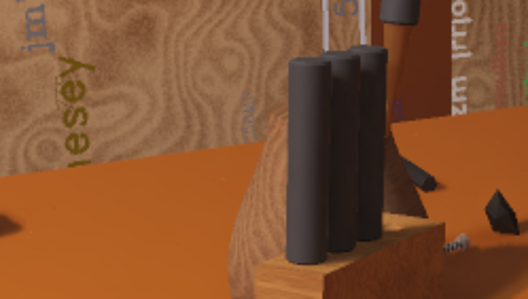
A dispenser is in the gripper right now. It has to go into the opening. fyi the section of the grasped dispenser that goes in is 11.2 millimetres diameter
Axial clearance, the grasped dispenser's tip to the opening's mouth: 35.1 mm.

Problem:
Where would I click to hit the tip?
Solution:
(386, 137)

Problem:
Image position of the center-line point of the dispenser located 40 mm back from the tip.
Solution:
(397, 32)

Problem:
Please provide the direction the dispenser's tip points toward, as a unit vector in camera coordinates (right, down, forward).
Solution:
[-0.12, 0.98, 0.15]

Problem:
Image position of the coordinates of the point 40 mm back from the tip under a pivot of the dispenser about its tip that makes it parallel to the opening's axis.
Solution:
(389, 32)

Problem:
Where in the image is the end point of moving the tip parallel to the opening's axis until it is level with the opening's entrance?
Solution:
(383, 227)

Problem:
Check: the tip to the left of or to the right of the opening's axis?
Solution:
Left

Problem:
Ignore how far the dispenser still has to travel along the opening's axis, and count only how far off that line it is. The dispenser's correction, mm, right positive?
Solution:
2 mm

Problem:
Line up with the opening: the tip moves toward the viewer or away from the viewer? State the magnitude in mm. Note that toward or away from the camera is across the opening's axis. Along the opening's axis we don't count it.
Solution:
Can't tell exactly from this view: somewhere between 6 mm toward and 9 mm away. A closer look or another angle would help.

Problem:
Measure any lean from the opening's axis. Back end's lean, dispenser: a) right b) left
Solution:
a

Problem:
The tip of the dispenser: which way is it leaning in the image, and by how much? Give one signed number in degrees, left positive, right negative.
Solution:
4°
